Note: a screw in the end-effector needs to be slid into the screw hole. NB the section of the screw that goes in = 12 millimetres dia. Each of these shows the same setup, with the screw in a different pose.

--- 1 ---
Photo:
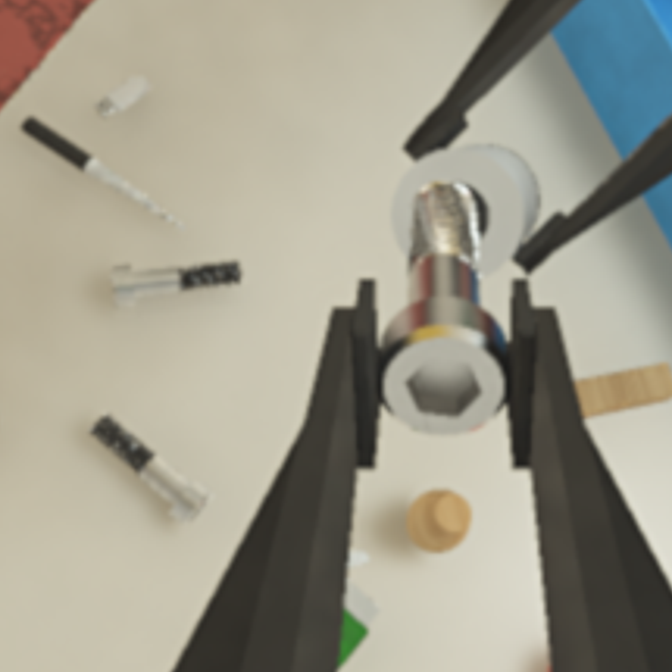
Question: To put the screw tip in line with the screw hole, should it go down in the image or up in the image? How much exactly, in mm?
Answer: 3 mm down
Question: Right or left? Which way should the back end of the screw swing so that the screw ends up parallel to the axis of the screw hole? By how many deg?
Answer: 10° left
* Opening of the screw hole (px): (456,216)
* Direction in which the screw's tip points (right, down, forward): [0.02, -0.49, 0.87]
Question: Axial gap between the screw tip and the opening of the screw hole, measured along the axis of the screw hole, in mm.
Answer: Can't tell exactly when looking along the axis: roughly 7 to 28 mm. A look from the side would settle it.

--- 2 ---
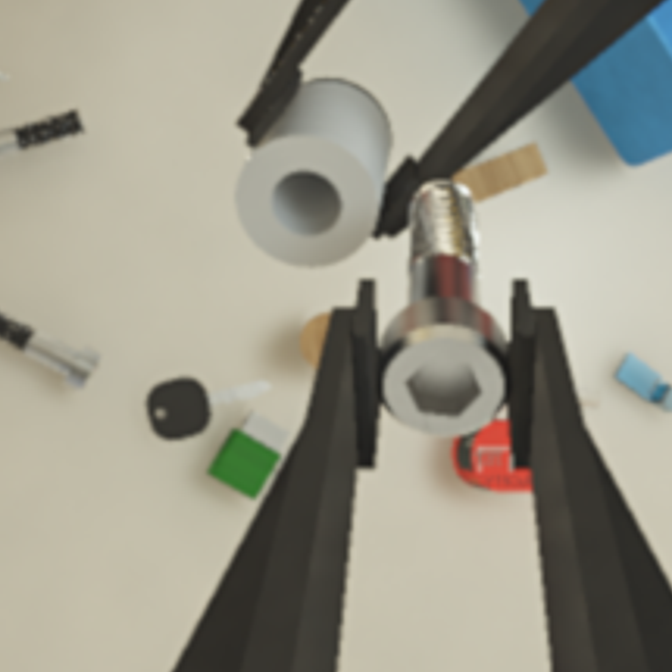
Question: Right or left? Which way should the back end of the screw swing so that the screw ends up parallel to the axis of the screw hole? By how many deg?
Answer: 2° left
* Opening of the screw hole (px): (306,203)
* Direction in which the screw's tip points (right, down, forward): [0.02, -0.49, 0.87]
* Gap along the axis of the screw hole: 0 mm

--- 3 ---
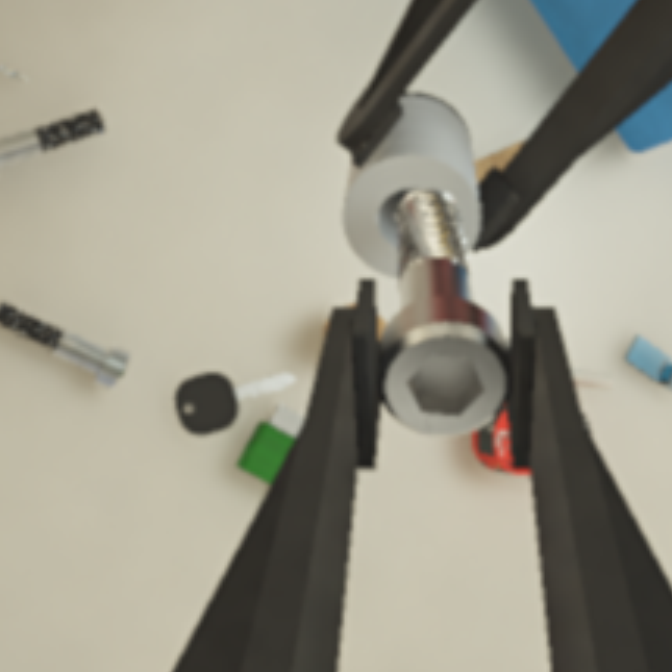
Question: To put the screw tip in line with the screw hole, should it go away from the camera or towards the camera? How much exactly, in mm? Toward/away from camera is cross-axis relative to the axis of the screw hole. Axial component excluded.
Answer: 4 mm away
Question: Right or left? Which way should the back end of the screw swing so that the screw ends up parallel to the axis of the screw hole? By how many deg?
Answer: 2° left
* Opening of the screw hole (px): (411,219)
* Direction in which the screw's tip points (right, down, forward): [-0.03, -0.46, 0.89]
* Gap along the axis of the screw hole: 7 mm

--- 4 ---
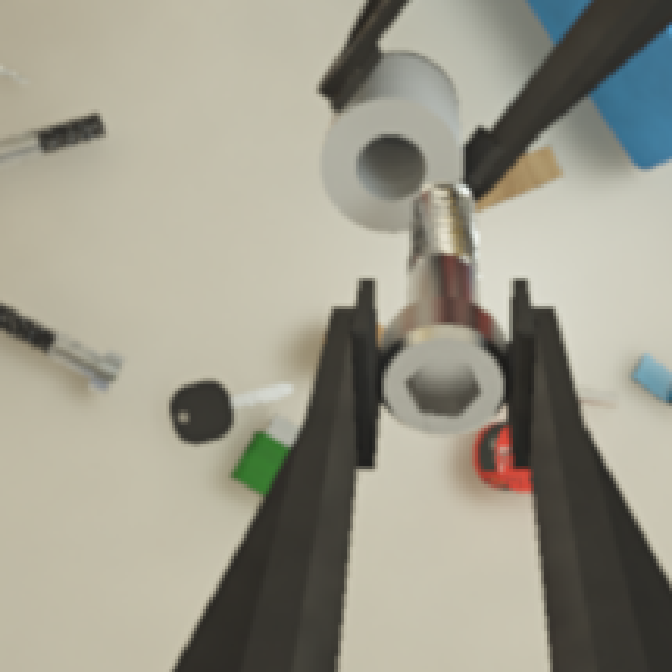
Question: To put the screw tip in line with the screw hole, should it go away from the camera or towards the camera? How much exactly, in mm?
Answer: 5 mm towards
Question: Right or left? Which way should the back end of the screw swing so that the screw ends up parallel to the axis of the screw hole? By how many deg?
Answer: 0°
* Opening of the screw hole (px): (391,168)
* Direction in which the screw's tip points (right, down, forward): [0.02, -0.49, 0.87]
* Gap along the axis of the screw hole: 5 mm

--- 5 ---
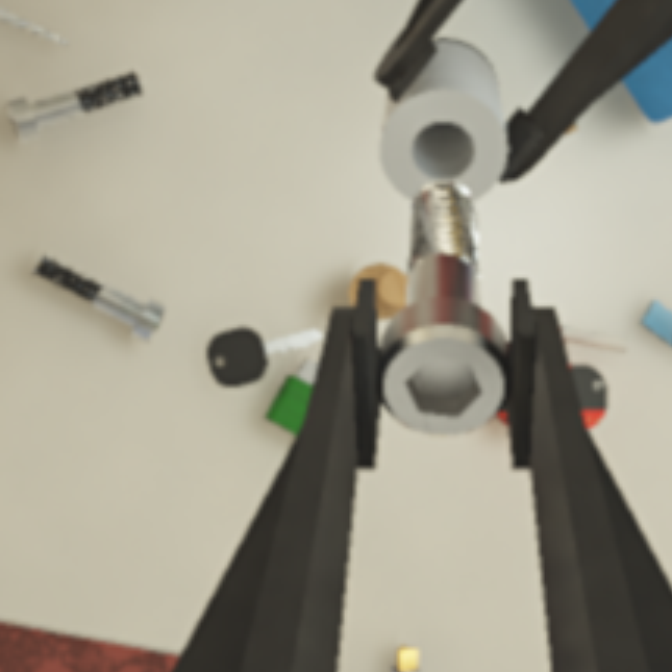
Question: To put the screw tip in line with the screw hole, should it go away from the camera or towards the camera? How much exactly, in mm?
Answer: 0 mm
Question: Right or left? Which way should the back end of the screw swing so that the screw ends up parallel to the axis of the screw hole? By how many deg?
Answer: 0°
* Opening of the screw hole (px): (443,151)
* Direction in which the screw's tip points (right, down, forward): [0.02, -0.49, 0.87]
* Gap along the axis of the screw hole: 28 mm

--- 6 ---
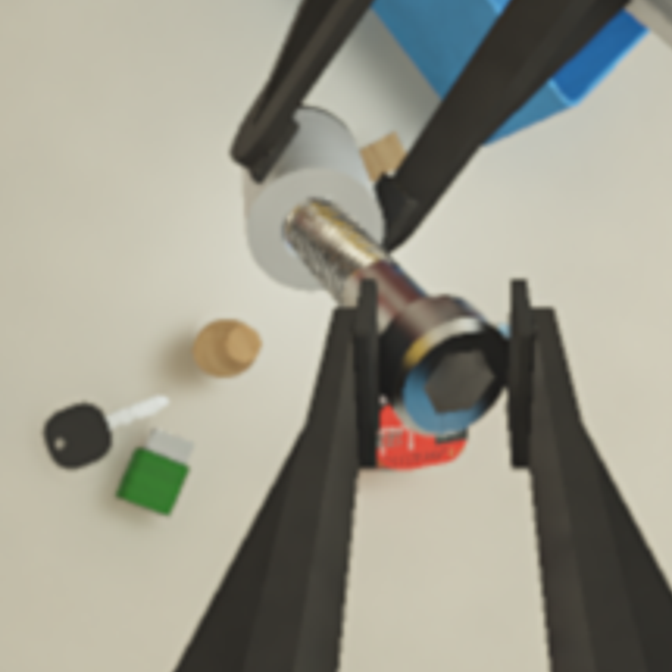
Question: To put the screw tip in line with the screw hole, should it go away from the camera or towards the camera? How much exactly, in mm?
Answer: 7 mm away
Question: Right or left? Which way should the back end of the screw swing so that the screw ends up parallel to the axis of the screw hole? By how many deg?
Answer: 15° left
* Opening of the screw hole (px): (315,231)
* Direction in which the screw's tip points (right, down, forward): [-0.43, -0.42, 0.80]
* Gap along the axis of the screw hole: 13 mm

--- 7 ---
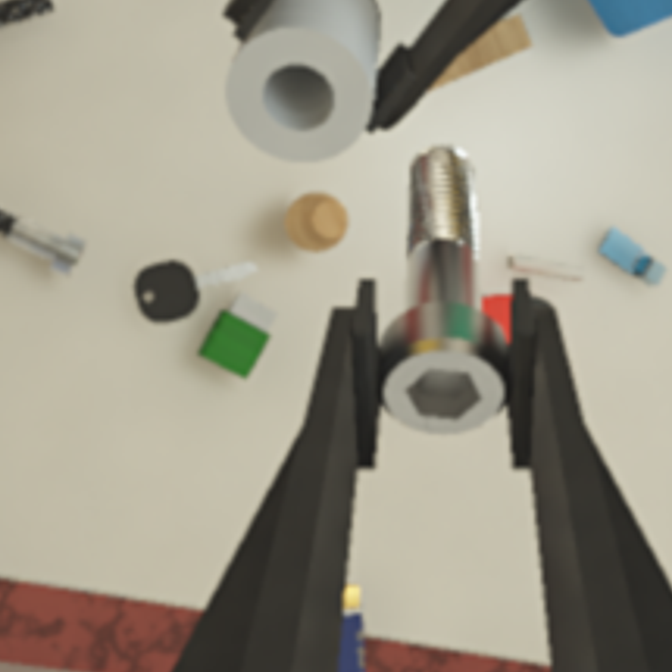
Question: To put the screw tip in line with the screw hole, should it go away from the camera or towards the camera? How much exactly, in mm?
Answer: 6 mm towards
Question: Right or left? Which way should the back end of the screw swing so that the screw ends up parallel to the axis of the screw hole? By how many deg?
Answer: 1° left
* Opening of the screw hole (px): (298,98)
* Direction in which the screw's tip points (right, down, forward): [0.01, -0.62, 0.79]
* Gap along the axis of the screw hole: 9 mm
